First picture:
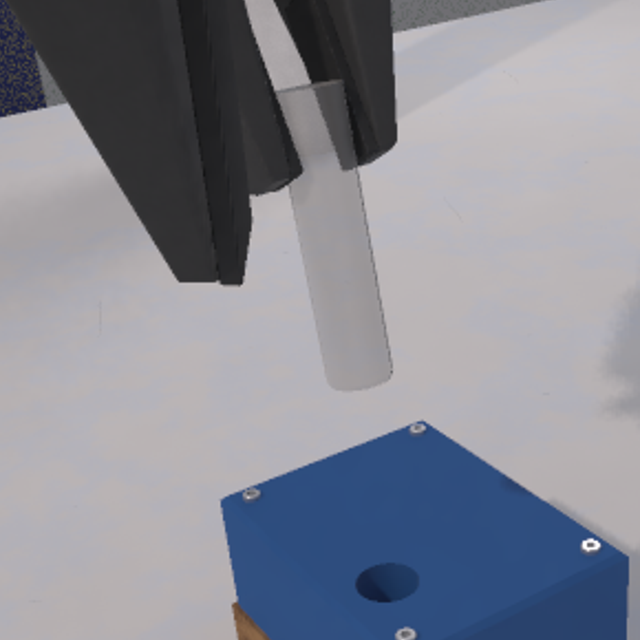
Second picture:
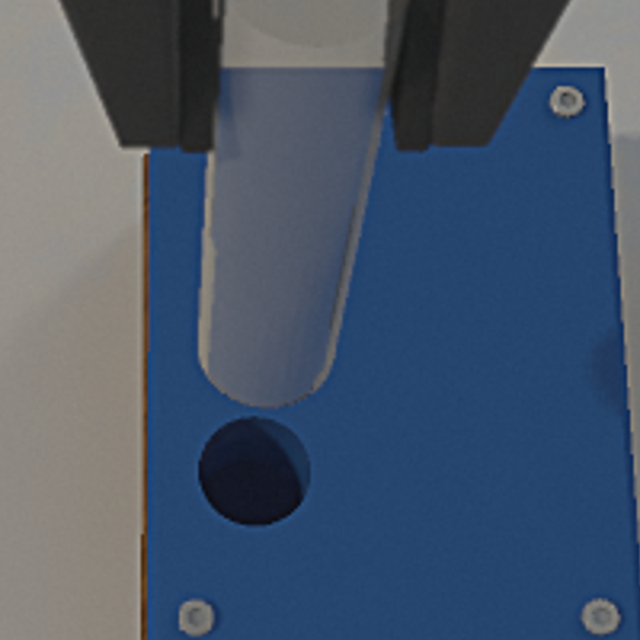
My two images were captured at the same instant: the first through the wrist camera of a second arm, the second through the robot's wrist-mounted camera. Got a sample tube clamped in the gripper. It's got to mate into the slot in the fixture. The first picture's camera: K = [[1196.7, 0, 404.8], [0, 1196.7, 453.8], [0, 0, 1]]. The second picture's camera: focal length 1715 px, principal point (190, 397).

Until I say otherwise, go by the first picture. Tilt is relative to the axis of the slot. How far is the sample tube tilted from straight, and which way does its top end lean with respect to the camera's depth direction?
10 degrees, top end away from the camera
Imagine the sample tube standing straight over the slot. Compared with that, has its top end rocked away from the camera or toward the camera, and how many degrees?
Away from the camera, 10 degrees.
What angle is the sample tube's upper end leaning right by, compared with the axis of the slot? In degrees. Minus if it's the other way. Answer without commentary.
-5
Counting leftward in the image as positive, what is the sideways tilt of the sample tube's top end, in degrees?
5°
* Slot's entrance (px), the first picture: (387, 582)
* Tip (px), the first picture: (361, 380)
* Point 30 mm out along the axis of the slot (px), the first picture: (375, 453)
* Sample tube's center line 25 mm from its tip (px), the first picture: (335, 244)
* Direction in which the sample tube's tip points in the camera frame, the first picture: [0.16, 0.92, 0.36]
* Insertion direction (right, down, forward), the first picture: [0.07, 0.86, 0.51]
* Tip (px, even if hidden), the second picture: (265, 351)
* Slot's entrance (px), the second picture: (254, 471)
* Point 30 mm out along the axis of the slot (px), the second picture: (269, 403)
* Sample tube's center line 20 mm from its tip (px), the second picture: (280, 233)
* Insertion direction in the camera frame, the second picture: [-0.01, 0.26, 0.97]
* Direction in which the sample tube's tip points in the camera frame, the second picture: [-0.02, 0.44, 0.90]
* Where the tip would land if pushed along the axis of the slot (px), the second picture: (244, 464)
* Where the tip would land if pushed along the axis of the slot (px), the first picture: (380, 582)
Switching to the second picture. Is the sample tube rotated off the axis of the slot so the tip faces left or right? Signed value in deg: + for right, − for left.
-1
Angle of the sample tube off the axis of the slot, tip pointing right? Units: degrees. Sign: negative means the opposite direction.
-1
